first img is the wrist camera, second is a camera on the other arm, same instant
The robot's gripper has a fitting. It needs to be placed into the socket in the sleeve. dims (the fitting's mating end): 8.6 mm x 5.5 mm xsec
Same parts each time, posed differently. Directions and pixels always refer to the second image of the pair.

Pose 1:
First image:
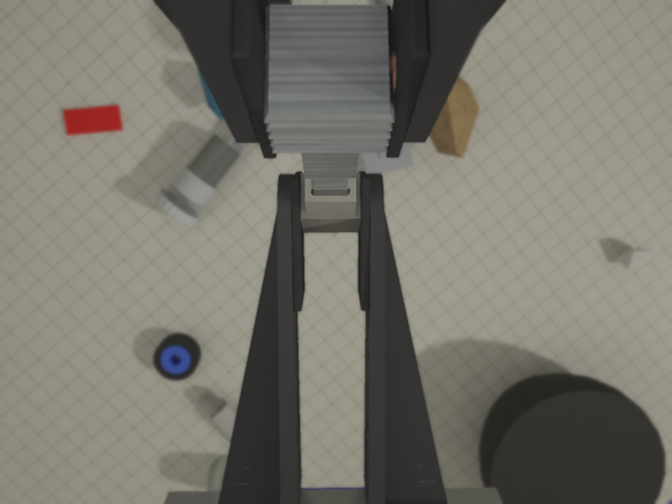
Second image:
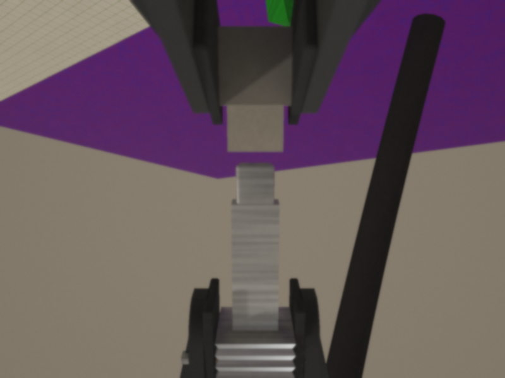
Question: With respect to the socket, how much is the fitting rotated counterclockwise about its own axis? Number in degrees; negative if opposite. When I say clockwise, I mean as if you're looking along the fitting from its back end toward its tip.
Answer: 0
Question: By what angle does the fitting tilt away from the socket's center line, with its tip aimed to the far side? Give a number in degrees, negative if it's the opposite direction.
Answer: 0
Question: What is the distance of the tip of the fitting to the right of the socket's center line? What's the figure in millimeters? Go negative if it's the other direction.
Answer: 0
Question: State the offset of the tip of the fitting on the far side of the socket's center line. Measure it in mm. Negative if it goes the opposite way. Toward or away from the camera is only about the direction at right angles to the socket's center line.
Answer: 0
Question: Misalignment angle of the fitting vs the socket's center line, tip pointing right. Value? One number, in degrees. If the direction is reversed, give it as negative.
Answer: 0
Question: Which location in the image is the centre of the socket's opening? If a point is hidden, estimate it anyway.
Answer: (255, 149)
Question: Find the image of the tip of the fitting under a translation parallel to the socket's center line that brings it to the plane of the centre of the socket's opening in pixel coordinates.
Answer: (255, 149)
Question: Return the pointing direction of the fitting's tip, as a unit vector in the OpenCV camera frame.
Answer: [0.00, -0.98, -0.21]

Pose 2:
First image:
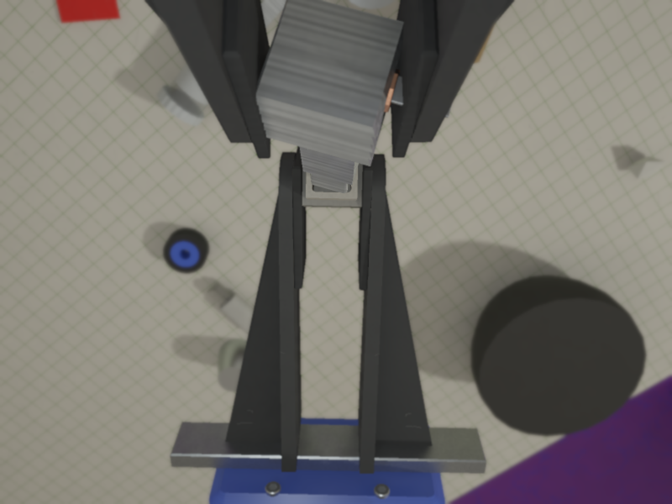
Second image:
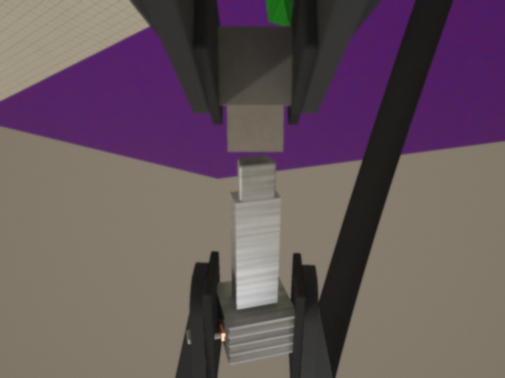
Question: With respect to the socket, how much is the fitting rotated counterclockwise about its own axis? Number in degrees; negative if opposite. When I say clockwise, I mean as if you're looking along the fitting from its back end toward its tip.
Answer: -15
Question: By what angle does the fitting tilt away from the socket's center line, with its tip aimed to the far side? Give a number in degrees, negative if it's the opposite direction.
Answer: -14
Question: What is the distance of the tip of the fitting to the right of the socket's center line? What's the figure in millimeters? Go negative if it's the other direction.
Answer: 0
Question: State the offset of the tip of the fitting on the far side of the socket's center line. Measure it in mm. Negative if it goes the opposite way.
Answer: 0
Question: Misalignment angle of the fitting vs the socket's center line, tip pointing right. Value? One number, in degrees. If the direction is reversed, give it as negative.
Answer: 0
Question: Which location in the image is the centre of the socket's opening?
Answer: (255, 149)
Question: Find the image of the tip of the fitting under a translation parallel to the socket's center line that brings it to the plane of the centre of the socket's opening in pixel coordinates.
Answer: (255, 149)
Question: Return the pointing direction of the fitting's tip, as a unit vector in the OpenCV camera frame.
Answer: [0.01, -0.90, -0.44]

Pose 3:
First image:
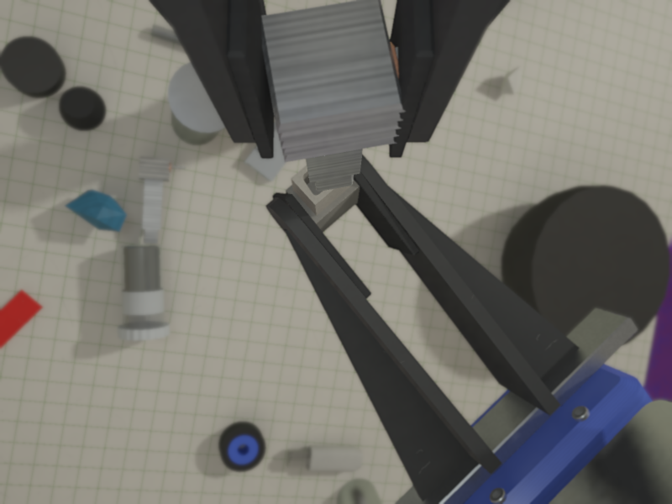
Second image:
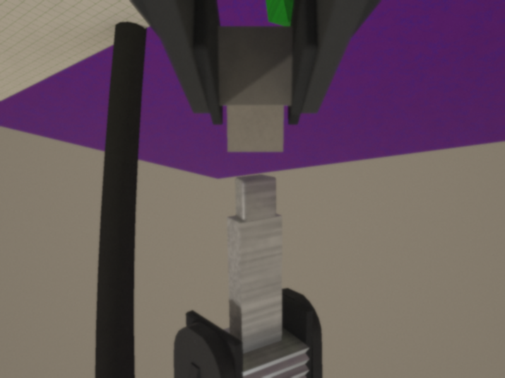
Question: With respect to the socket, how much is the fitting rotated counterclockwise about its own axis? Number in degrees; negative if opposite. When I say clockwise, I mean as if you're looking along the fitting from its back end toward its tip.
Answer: -31
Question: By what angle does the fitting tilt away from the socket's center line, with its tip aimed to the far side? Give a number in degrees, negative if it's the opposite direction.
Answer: 0
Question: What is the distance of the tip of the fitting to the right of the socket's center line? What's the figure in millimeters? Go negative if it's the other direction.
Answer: 0
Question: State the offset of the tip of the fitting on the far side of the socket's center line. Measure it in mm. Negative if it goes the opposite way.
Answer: -4
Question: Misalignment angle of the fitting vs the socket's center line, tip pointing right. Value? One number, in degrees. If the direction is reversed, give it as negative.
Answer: 0
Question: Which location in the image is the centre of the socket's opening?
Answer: (255, 149)
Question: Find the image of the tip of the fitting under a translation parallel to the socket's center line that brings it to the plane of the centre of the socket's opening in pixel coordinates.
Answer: (254, 151)
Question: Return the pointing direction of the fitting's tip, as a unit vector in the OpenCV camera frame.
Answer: [-0.01, -0.98, -0.21]

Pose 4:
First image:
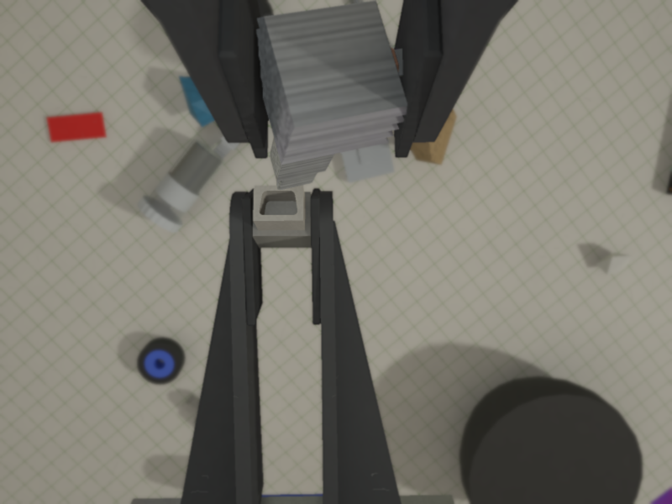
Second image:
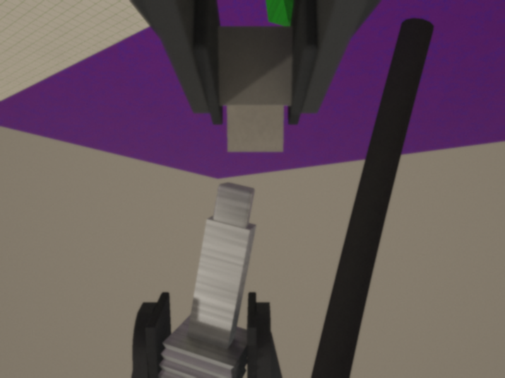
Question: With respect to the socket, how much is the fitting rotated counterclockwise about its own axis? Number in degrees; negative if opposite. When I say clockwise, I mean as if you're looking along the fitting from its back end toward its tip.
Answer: 15
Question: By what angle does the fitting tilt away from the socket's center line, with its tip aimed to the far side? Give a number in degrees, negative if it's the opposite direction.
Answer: 1
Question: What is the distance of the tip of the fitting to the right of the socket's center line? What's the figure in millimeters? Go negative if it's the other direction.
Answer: -4
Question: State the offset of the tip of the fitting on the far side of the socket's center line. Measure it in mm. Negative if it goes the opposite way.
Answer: 4
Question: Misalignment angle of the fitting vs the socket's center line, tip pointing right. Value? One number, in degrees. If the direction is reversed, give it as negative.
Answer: 11
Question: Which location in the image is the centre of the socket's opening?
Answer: (255, 149)
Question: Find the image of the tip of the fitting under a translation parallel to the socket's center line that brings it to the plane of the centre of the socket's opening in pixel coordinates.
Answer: (238, 147)
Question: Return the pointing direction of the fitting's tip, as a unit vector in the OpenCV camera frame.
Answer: [0.18, -0.96, -0.19]

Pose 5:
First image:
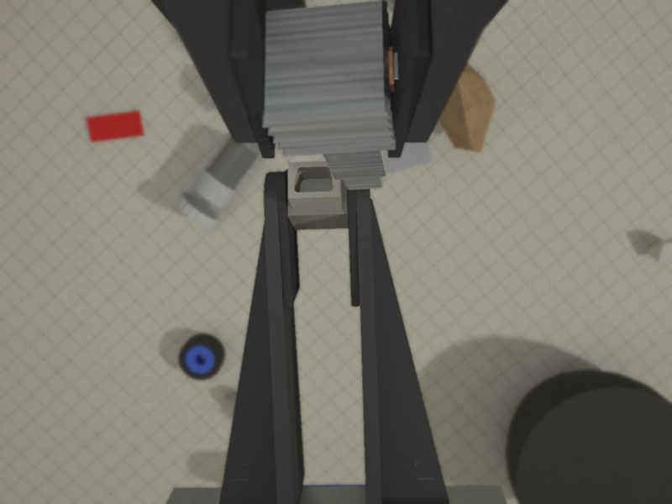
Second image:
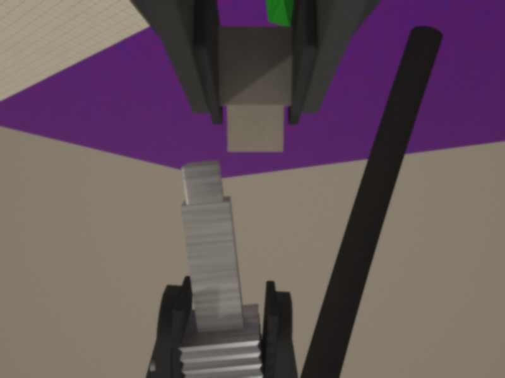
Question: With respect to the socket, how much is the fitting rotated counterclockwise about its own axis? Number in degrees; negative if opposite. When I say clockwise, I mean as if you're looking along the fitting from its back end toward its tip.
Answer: 0
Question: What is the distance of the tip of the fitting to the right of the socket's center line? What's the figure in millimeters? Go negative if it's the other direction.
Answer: -12
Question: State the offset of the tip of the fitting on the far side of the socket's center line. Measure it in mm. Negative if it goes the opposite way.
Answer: 0
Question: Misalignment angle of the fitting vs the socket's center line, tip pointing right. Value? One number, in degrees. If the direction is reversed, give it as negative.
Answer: -6
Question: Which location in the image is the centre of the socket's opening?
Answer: (255, 149)
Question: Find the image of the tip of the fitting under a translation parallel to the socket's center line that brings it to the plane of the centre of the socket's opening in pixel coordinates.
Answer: (201, 149)
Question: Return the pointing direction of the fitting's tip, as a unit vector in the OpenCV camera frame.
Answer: [-0.10, -0.97, -0.21]
